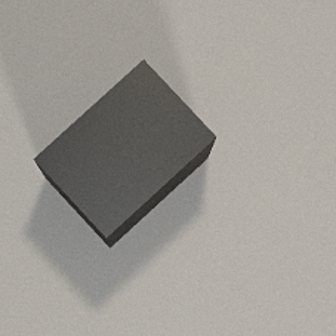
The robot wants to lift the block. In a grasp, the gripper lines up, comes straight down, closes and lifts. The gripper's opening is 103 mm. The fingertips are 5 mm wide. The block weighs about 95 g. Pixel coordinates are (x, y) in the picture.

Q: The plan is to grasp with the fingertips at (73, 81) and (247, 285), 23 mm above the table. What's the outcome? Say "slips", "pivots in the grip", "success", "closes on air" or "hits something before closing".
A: success
